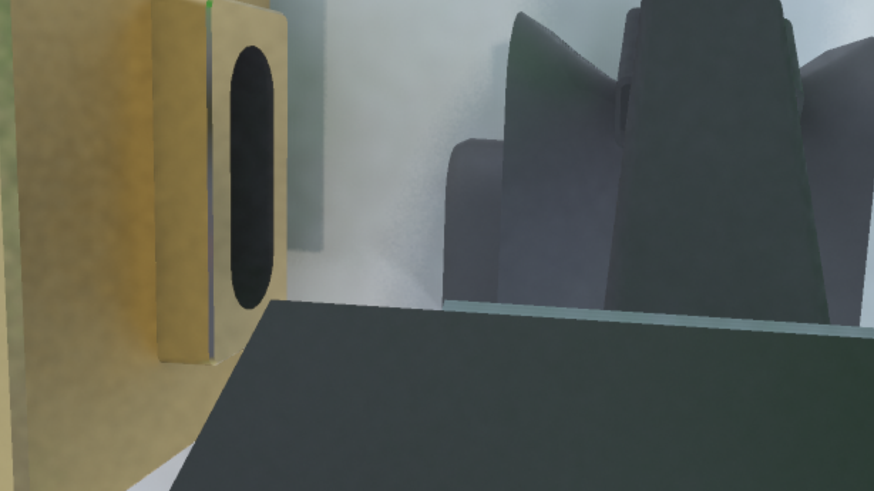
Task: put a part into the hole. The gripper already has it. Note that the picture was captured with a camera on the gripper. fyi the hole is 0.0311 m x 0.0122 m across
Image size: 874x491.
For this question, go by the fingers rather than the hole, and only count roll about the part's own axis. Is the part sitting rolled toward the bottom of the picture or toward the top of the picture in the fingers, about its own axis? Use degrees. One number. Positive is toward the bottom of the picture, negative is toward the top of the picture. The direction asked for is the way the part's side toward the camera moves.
-30
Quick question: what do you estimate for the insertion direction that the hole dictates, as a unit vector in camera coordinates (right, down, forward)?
[-1.00, -0.07, -0.02]
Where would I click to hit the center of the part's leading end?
[453, 265]
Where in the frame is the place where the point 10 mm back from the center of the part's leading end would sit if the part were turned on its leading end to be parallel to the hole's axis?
[537, 271]
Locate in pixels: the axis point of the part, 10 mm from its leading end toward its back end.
[537, 271]
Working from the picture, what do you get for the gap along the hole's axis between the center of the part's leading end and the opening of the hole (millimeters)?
23.8
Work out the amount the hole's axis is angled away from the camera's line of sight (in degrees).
67
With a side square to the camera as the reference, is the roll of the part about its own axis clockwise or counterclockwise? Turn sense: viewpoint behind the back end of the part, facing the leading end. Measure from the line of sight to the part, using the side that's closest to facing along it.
counterclockwise
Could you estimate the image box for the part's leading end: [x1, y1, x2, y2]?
[440, 144, 465, 384]
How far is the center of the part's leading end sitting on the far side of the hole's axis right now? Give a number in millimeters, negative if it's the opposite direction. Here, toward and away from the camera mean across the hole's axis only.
1.2
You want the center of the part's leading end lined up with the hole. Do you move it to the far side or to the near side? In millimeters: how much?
1.2 mm to the near side
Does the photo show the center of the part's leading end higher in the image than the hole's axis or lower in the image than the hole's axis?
lower
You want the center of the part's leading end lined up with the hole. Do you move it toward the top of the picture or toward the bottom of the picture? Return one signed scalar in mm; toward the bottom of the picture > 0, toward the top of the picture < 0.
-8.6
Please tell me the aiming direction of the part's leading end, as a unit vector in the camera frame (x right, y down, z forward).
[-1.00, -0.07, -0.02]
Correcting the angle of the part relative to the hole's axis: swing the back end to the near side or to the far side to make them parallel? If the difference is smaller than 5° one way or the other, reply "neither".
neither
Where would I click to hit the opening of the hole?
[253, 179]
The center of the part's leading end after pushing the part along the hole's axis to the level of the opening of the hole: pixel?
[253, 252]
